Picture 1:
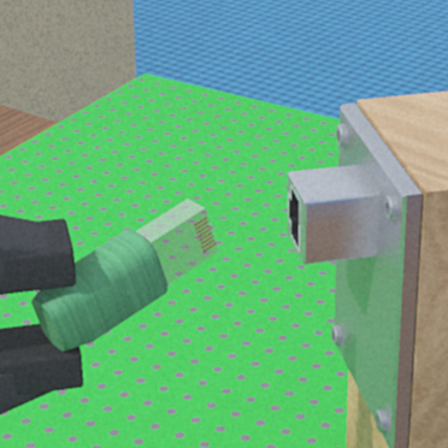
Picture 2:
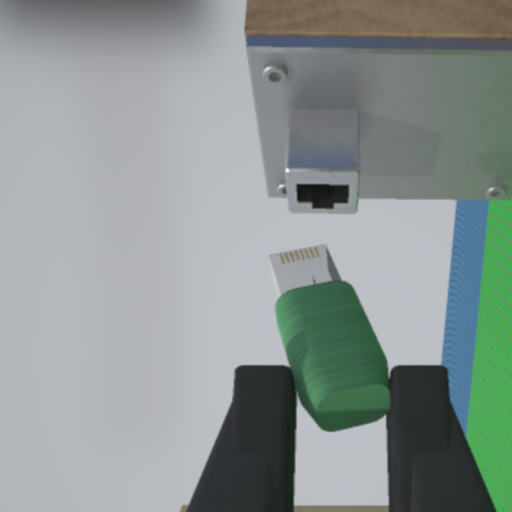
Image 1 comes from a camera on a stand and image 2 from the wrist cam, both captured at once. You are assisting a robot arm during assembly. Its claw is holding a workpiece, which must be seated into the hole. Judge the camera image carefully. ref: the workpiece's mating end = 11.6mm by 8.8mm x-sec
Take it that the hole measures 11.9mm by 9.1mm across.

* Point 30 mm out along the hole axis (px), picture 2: (321, 312)
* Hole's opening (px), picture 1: (295, 218)
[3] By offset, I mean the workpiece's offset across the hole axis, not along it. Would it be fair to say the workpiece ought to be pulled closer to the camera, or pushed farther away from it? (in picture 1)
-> pushed
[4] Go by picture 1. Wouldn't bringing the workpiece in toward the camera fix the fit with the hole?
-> No
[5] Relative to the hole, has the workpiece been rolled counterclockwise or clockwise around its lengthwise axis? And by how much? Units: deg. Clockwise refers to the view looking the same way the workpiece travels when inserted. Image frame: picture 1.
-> 1.1° counterclockwise
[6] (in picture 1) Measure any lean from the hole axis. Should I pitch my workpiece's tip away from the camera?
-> No.
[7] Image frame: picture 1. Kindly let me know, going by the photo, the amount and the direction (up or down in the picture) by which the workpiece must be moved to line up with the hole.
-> Down, 0.9 mm
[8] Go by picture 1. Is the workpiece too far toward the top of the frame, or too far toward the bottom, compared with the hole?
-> Too far toward the top
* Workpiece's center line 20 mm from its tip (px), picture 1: (129, 272)
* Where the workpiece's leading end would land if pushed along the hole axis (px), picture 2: (301, 174)
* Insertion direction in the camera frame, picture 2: [0.00, -0.92, 0.39]
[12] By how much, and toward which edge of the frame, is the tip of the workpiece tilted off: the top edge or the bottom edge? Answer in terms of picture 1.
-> 24.3° toward the top edge
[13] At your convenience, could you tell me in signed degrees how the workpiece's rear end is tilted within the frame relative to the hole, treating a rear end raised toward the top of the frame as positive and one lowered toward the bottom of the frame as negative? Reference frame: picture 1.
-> -24.3°
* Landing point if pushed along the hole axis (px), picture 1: (302, 213)
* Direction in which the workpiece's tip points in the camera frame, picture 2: [-0.26, -0.66, 0.71]
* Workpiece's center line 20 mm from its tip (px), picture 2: (322, 324)
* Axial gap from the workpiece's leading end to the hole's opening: 22.0 mm
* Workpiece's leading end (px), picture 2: (298, 262)
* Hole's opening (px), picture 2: (322, 193)
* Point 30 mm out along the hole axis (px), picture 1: (163, 233)
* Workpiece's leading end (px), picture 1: (204, 224)
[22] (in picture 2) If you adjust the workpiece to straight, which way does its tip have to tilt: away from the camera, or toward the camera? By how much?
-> Toward the camera, 24.9 degrees
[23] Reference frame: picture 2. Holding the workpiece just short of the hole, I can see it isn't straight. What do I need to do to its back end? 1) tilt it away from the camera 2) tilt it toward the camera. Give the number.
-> 1
